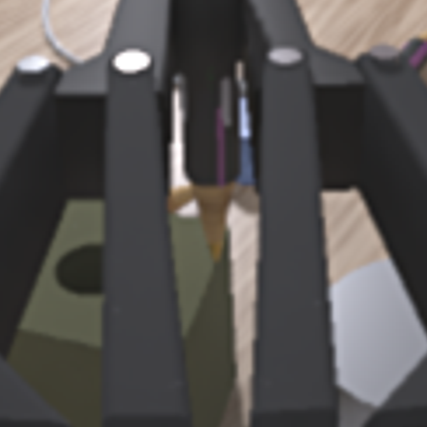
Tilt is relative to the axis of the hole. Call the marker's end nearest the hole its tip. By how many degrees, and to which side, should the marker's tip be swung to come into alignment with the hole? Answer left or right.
1.7 degrees, right
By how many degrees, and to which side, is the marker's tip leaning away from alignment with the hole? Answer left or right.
1.7 degrees, left
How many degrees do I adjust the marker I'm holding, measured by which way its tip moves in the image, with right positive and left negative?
1.7°
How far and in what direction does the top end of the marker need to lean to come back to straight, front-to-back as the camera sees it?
3.0° toward the camera
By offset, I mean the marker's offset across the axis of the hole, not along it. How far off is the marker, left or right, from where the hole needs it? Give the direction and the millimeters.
28.7 mm right
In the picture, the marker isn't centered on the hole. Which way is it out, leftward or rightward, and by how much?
Rightward, 28.7 mm
